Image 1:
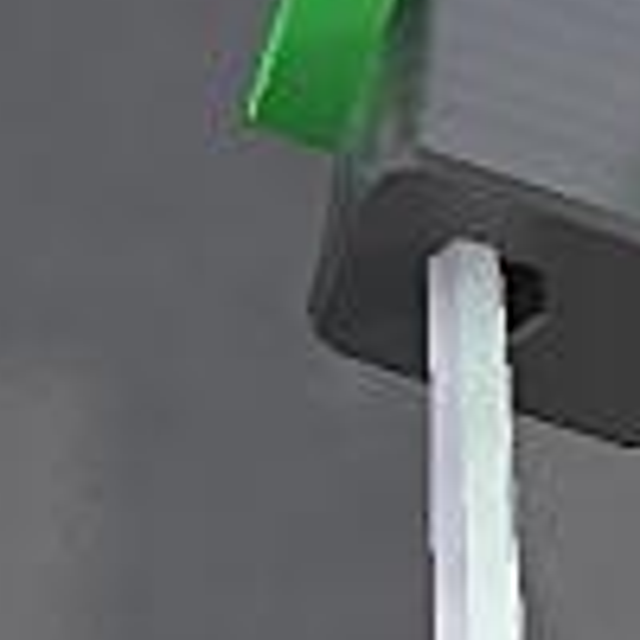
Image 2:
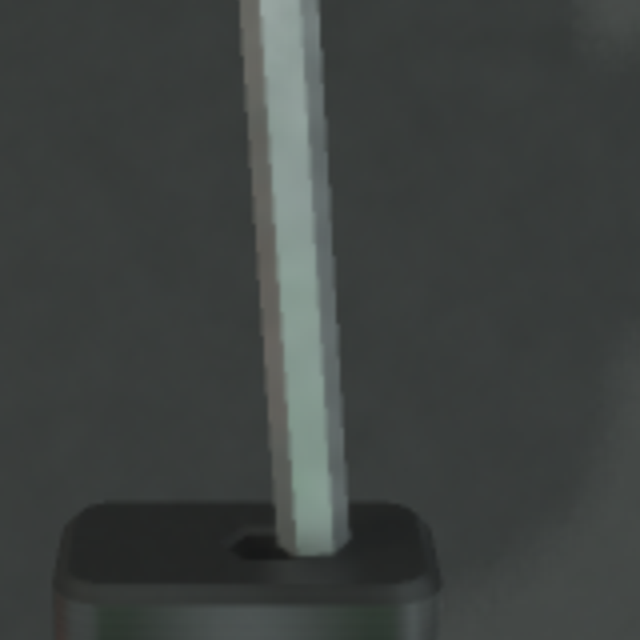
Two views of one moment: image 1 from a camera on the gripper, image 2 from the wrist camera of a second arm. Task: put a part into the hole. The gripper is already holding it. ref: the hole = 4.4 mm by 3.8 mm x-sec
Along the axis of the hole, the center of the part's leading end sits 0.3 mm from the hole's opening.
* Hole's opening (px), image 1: (504, 299)
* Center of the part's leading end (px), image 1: (465, 268)
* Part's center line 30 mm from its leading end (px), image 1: (478, 617)
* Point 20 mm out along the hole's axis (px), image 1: (485, 517)
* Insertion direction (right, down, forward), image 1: [0.04, -0.45, 0.89]
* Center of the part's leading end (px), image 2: (313, 546)
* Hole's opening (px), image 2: (268, 542)
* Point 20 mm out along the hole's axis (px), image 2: (269, 180)
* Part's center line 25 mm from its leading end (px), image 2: (284, 84)
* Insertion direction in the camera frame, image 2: [0.00, 0.94, 0.35]
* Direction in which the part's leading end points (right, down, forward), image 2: [0.07, 0.93, 0.36]
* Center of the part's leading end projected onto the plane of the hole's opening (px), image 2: (313, 550)
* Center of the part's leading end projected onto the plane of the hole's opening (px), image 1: (465, 266)

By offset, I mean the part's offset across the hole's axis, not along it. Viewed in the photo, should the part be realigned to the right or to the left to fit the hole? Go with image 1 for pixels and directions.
Right

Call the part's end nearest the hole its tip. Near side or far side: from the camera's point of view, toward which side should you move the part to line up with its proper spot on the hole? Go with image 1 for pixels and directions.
Far side

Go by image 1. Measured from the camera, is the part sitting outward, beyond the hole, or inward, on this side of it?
Inward

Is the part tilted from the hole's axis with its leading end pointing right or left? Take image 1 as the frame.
Left

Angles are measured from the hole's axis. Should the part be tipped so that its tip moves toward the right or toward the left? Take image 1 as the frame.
Its tip should move toward the right.

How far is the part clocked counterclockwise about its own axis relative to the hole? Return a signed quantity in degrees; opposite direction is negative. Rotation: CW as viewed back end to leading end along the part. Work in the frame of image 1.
2.1

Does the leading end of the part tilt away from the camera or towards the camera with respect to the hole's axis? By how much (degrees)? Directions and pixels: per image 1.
Towards, 0.3°
